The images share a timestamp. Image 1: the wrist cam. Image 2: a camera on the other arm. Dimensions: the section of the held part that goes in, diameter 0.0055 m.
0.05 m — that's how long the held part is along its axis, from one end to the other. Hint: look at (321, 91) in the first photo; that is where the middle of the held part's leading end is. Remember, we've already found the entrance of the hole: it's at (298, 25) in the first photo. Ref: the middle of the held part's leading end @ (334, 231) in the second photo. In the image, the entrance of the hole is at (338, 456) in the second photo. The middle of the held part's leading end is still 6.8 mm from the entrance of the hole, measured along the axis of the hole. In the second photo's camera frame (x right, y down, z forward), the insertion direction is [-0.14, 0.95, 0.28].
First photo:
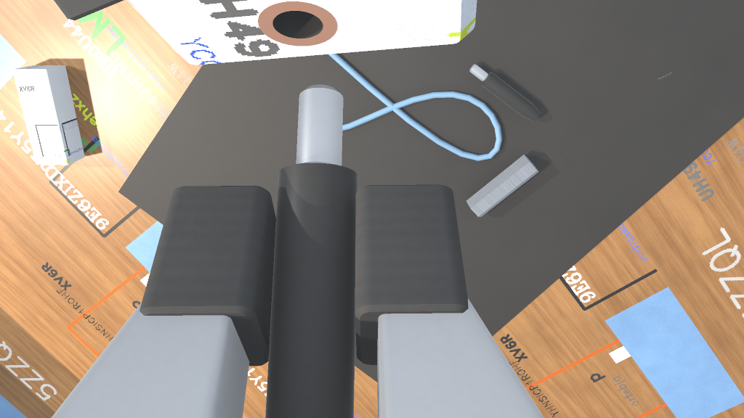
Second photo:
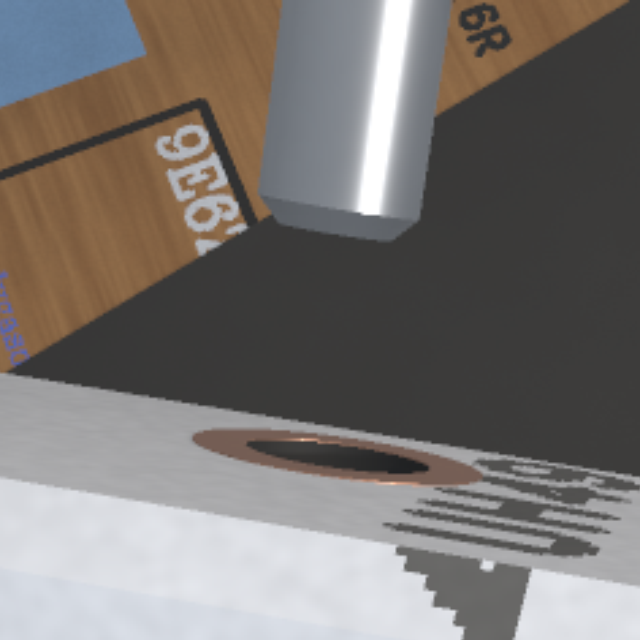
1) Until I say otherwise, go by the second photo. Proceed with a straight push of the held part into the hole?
No. Shift the held part 1.0 mm to the right and 4.7 mm toward the viewer. Then slide it straight in.
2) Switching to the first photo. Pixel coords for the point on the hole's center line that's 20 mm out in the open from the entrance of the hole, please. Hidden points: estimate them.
(293, 183)
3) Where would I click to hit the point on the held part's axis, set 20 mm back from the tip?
(315, 249)
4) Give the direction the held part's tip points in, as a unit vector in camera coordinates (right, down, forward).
[0.01, -0.97, 0.24]
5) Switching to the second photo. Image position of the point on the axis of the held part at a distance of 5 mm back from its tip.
(356, 76)
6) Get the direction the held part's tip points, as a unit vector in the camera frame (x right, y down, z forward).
[-0.16, 0.94, 0.29]
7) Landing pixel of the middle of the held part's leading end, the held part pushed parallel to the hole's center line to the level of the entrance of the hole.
(310, 434)
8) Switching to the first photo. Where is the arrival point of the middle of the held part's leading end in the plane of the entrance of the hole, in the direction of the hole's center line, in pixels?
(322, 42)
